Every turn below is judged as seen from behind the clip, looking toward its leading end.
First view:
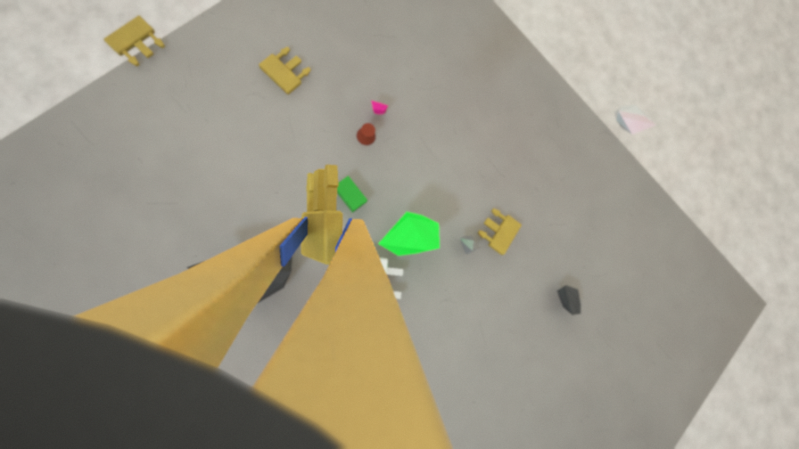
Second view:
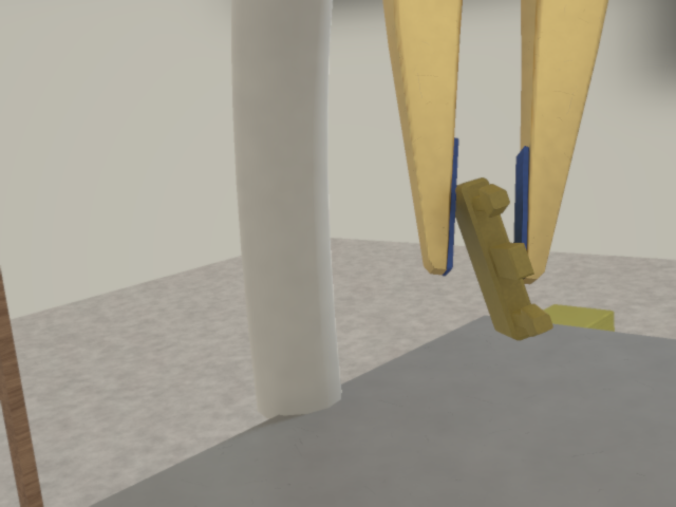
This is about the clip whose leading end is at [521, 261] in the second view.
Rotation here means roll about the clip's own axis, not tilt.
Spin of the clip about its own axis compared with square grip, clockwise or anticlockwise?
clockwise
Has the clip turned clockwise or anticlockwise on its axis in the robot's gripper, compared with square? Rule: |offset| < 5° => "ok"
clockwise
